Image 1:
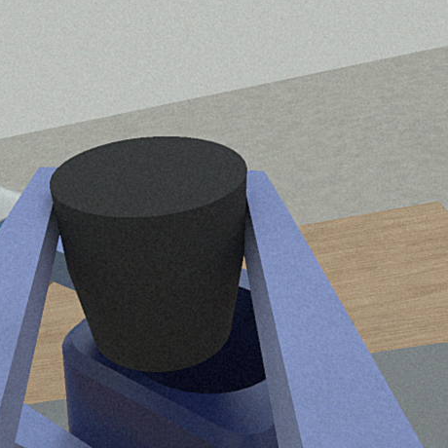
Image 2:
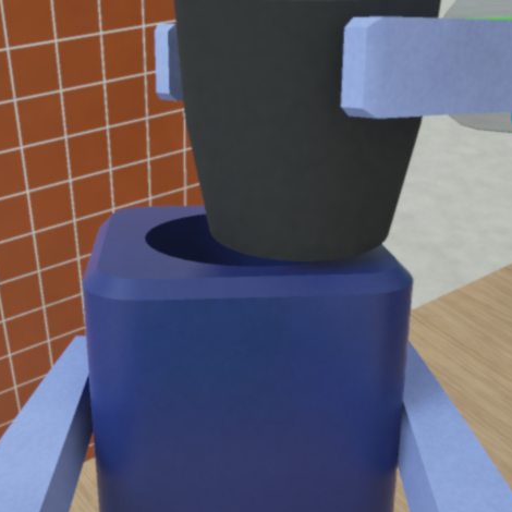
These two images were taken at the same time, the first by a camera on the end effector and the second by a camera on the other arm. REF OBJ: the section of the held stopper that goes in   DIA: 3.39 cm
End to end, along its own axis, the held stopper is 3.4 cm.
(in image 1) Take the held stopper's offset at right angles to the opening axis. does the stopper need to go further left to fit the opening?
no
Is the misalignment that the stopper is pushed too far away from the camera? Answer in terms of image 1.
No
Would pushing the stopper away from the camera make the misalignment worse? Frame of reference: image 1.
No
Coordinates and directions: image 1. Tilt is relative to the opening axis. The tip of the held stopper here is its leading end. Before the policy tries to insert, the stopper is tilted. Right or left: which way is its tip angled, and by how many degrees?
Right, 4 degrees
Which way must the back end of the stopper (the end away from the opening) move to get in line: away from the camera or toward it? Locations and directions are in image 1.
Toward it
